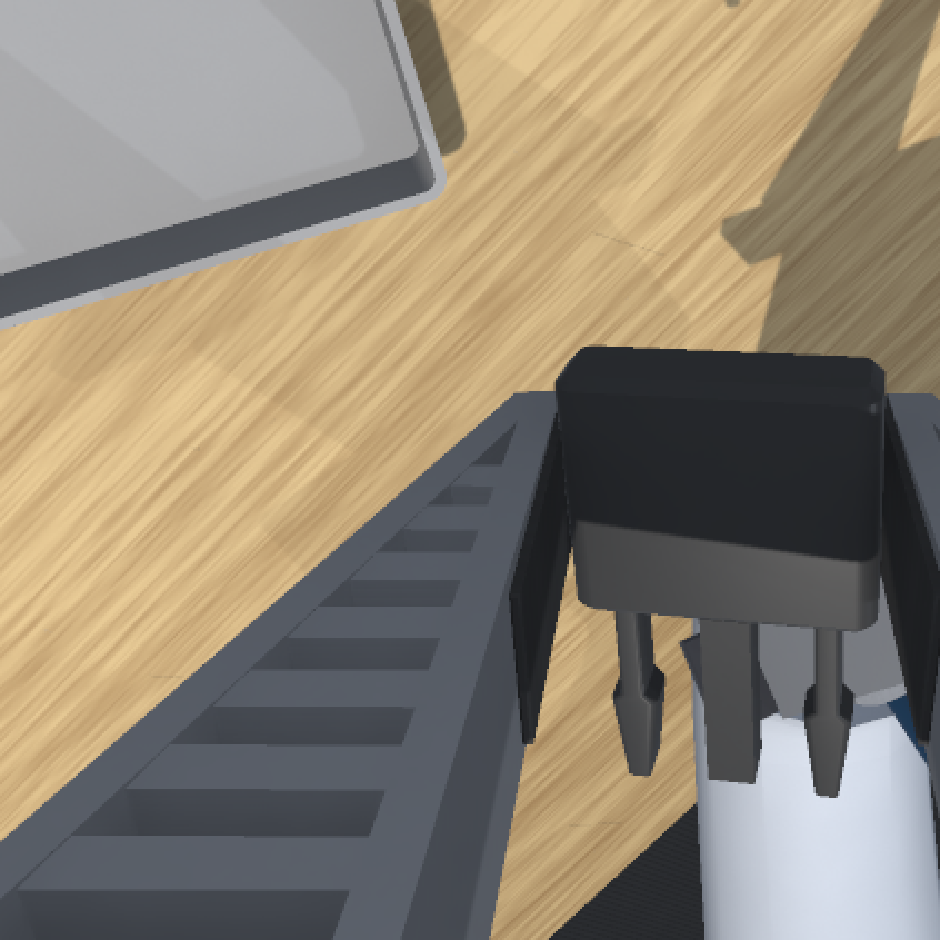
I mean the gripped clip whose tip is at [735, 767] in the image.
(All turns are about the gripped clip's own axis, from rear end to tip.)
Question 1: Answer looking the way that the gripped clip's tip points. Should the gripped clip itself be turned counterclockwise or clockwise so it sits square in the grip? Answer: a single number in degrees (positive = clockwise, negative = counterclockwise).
-10
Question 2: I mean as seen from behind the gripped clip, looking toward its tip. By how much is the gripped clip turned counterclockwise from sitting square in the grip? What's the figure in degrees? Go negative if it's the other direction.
-10
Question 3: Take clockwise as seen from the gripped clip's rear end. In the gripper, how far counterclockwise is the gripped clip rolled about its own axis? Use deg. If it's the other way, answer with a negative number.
-10
